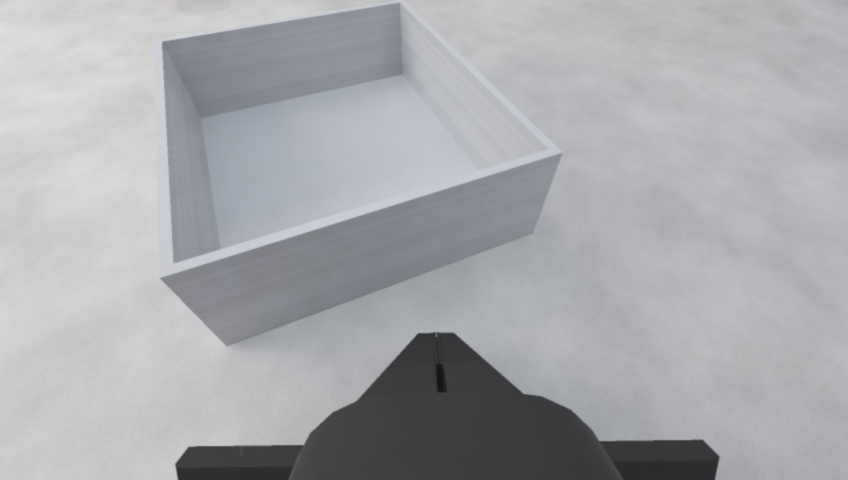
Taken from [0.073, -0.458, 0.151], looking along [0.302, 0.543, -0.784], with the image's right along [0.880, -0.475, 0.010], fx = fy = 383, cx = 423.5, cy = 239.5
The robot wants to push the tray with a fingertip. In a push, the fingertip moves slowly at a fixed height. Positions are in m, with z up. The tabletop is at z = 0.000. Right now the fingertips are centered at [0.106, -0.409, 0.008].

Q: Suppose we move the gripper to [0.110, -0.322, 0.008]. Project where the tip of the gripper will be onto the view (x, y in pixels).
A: [359, 202]

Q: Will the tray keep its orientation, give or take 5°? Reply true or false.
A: true
